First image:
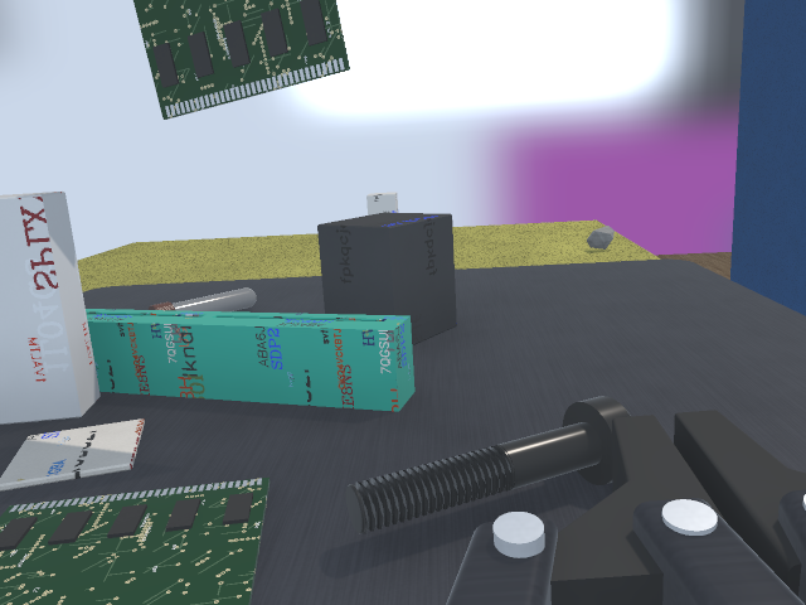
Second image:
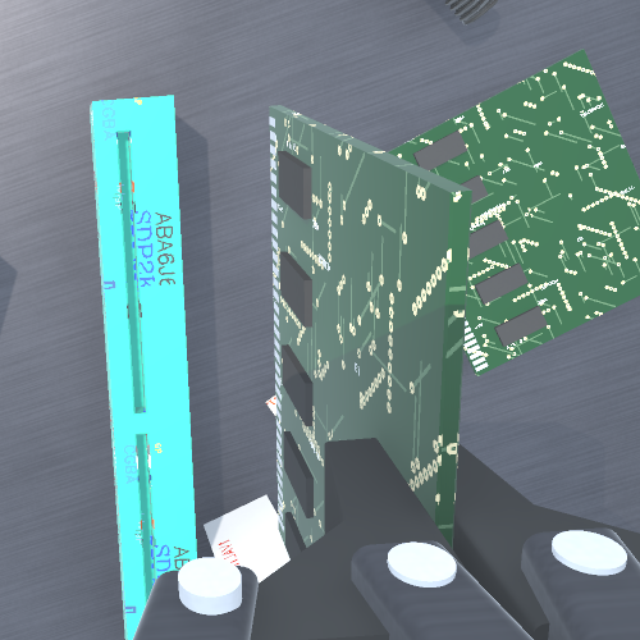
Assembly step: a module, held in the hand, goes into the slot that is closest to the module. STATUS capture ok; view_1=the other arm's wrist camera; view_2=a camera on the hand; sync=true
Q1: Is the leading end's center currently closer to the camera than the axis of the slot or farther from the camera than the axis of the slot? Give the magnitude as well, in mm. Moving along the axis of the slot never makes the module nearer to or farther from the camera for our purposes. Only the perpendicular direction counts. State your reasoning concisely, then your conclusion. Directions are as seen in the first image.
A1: Leading end at [252, 96], slot at [296, 318]
Gap along the axis ≈ 81.1 mm
Pushed straight in, it lands at [277, 330]
Its miss has a component of 10.6 px closer to the camera
Scale that way ≈ 0.66 px/mm
Offset = 10.6 / 0.66 = 16.1 mm
Answer: Closer, 16.1 mm
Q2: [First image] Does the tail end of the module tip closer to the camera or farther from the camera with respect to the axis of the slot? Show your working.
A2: If it were straight, the module would be seen about 94° from end-on
It's seen about 100° from end-on
Its tail end leans 100 - 94 = 6° farther from the camera, so its leading end points closer to the camera
Answer: Farther
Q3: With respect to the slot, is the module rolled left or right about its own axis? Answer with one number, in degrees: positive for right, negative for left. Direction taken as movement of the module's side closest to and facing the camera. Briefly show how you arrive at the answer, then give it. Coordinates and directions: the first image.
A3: Across its leading end, its midline runs from [168, 118] to [345, 70]
Matched to the slot, that would run from [169, 118] to [344, 70]
So it's rolled about 1° right
Answer: 1
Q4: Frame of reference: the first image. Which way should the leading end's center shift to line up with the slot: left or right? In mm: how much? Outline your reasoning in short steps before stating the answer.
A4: Leading end at [252, 96], slot at [296, 318]
Gap along the axis ≈ 81.1 mm
Pushed straight in, it lands at [277, 330]
Its miss has a component of 19.7 px left
Scale that way ≈ 2.73 px/mm
Offset = 19.7 / 2.73 = 7.2 mm
Answer: Right, 7.2 mm
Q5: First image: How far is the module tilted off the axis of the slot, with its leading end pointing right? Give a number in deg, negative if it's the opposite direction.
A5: 7
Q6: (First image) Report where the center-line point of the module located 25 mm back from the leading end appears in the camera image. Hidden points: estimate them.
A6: [234, 18]
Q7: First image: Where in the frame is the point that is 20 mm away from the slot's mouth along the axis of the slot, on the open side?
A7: [291, 266]
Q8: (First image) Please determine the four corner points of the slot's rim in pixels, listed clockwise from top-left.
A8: [213, 317], [217, 315], [384, 319], [382, 321]
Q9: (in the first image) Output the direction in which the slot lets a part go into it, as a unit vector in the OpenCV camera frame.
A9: [0.06, 0.97, 0.23]
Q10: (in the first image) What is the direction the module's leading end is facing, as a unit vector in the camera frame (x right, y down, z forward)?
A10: [0.20, 0.97, 0.16]
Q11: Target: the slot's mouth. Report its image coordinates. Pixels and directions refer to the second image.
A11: [132, 276]
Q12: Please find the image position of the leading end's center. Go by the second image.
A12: [279, 334]
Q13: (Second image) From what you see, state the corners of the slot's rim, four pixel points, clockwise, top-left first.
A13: [117, 133], [129, 132], [146, 412], [135, 412]
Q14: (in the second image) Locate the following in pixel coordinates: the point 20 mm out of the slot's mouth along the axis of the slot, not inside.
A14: [138, 289]
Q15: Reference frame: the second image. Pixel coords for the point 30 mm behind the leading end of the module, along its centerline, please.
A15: [333, 422]
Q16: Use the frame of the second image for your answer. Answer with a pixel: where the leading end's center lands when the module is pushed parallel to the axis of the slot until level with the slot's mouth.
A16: [201, 266]
